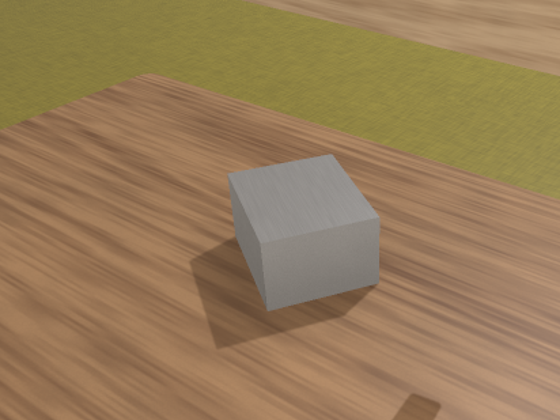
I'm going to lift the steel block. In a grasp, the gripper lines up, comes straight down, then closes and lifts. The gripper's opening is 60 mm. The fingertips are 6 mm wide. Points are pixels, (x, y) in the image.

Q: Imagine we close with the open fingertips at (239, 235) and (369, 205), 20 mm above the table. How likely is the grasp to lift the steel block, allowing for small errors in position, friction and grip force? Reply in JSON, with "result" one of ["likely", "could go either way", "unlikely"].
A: {"result": "likely"}
